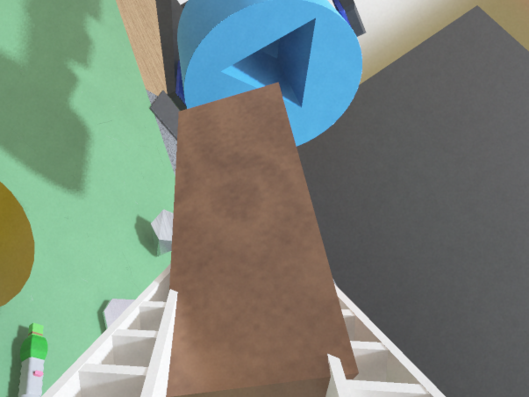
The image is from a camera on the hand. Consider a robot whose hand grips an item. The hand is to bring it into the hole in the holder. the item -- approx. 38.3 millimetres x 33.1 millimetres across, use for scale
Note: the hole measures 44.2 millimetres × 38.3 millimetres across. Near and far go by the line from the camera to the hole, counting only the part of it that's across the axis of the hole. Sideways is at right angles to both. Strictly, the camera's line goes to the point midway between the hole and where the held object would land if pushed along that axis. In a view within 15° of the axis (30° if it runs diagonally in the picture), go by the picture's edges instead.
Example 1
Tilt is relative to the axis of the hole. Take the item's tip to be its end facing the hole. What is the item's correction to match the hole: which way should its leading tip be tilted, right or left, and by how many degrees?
Left, 5 degrees
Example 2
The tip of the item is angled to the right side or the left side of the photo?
It is angled to the right side.
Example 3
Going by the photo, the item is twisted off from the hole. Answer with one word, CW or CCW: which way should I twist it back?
CCW
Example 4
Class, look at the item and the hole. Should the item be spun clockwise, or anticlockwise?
anticlockwise
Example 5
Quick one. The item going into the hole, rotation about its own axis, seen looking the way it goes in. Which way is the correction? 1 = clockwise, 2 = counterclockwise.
2
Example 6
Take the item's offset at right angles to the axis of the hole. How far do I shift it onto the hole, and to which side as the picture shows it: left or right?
23.5 mm to the right
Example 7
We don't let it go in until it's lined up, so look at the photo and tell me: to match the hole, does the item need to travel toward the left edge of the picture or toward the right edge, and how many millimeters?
Toward the right edge, 23.5 mm
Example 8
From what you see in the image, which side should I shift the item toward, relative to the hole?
The right
